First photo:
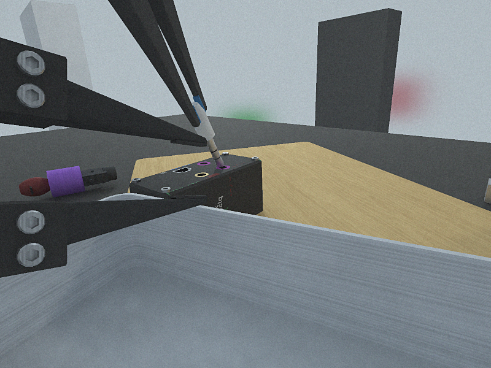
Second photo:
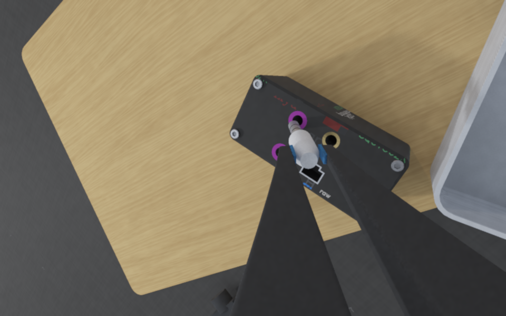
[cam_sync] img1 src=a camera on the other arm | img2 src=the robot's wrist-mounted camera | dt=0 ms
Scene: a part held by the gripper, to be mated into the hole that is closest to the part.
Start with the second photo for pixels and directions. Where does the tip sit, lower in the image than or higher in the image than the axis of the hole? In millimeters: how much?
Lower, 1.7 mm
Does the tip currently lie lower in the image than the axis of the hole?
Yes
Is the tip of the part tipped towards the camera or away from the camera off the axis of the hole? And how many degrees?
Away, 22°
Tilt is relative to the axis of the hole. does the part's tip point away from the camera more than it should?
yes
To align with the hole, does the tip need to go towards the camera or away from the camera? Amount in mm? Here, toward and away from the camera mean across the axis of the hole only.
Towards, 3.1 mm
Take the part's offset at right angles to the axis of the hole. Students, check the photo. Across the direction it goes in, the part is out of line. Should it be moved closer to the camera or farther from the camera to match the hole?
Closer
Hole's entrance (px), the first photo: (223,167)
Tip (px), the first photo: (220,165)
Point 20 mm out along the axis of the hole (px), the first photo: (221,143)
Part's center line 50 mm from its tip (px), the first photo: (197,114)
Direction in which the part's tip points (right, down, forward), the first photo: [0.29, 0.69, 0.66]
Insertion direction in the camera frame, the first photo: [0.05, 0.94, 0.34]
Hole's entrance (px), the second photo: (297,120)
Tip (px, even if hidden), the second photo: (293,125)
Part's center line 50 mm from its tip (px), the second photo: (306,154)
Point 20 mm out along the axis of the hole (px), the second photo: (286,124)
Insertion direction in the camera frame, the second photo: [0.43, -0.20, 0.88]
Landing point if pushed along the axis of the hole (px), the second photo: (293,124)
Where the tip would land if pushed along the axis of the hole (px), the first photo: (220,166)
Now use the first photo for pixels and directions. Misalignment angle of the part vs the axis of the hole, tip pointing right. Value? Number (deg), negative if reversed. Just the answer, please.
+17
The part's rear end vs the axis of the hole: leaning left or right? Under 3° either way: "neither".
Left
